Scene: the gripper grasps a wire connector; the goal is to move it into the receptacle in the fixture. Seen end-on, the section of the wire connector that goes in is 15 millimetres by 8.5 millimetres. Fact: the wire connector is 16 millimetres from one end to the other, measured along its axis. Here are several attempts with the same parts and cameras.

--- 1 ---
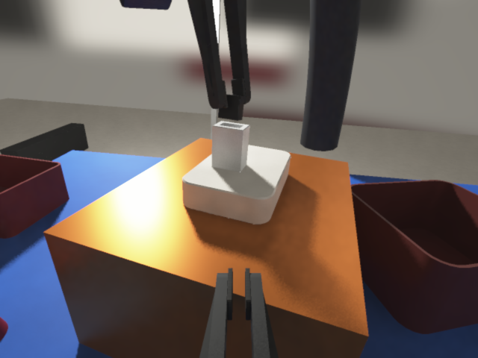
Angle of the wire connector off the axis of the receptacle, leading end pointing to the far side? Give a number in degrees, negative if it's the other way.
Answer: -7
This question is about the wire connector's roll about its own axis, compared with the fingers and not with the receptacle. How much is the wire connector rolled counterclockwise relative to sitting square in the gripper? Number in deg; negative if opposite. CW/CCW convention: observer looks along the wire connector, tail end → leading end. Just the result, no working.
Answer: 27

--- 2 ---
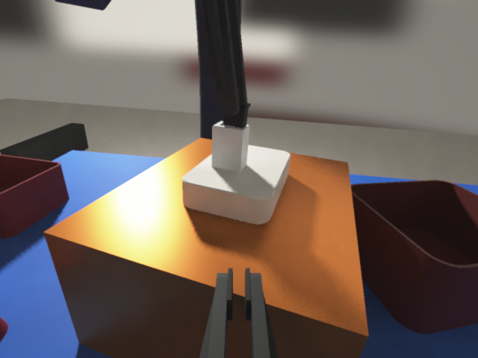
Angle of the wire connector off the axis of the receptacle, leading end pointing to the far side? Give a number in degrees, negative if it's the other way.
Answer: -1
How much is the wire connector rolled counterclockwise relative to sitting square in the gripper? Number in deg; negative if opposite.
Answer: -3

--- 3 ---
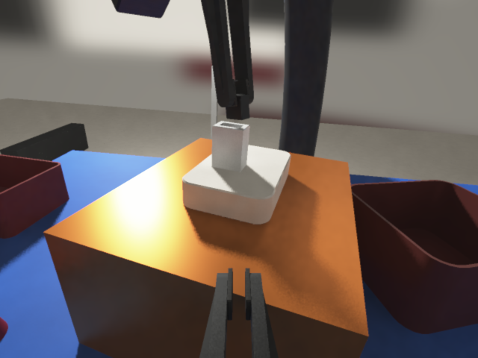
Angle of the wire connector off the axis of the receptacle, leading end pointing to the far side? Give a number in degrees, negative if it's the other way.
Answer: -3
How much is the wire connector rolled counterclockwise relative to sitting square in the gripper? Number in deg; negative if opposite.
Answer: 0

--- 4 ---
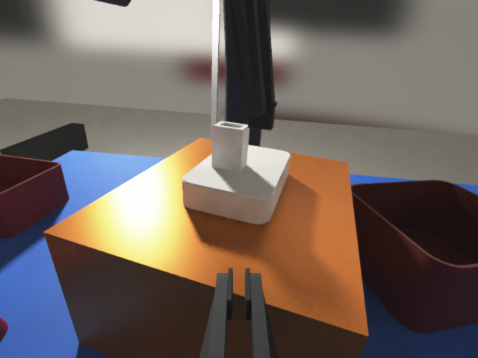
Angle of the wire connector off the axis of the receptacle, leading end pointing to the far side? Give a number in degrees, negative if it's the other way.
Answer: -1
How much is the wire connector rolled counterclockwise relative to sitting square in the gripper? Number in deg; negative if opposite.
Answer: 8

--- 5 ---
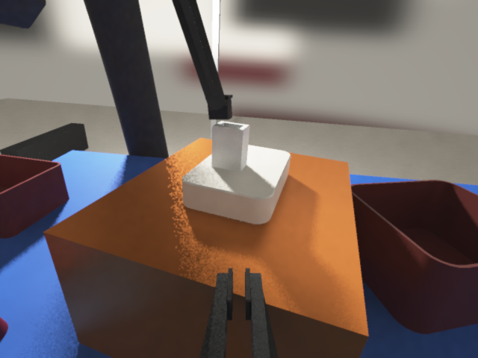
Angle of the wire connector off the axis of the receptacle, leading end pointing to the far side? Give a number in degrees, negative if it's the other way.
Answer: -3
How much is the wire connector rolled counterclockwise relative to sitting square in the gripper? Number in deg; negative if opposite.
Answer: -23

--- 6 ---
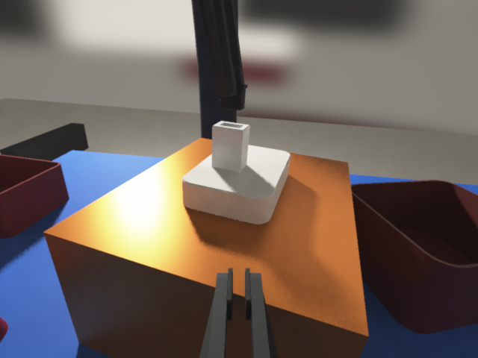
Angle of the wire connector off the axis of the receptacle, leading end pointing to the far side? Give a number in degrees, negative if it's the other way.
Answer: 0
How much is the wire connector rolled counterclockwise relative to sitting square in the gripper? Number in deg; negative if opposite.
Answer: 0

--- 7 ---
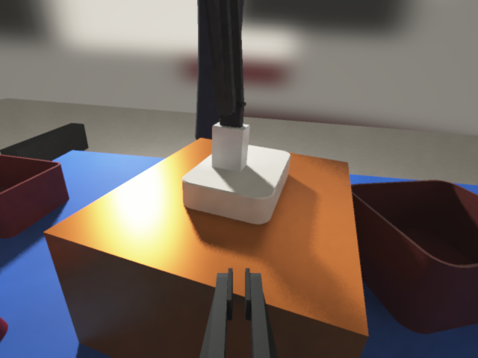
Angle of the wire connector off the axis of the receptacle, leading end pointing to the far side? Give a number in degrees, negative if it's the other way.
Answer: 0
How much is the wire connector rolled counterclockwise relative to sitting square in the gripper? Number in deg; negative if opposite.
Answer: 0

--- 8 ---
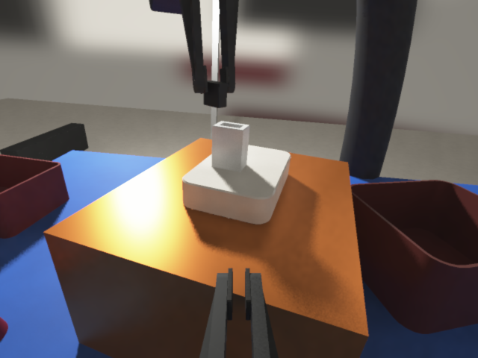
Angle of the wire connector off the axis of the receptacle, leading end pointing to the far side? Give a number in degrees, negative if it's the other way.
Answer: 0
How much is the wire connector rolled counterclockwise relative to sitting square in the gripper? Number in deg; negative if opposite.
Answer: 26
